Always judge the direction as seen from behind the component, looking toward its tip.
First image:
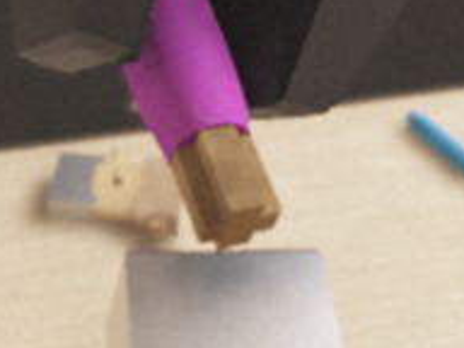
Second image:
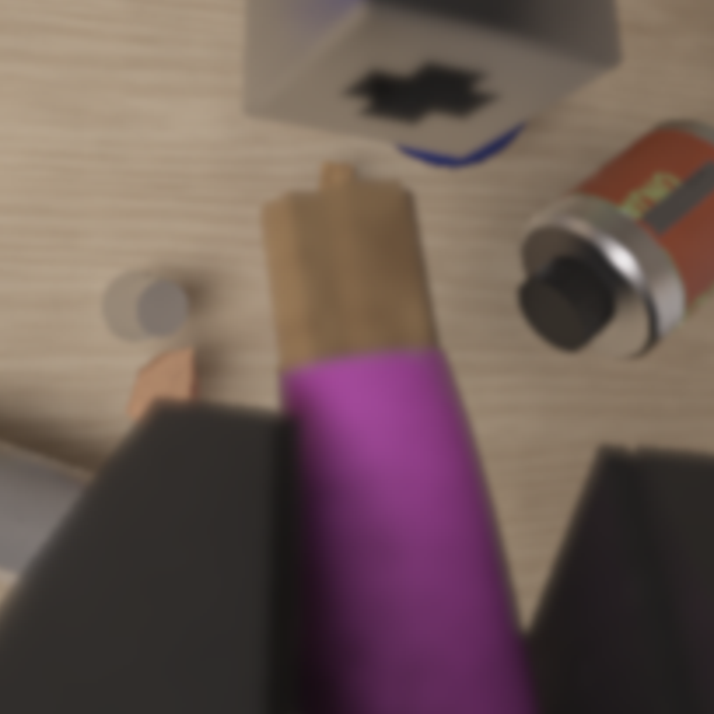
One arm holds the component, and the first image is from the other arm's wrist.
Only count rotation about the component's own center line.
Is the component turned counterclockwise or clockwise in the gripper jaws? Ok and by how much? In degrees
clockwise, 25 deg
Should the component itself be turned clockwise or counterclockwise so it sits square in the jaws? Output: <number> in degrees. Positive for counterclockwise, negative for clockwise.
25
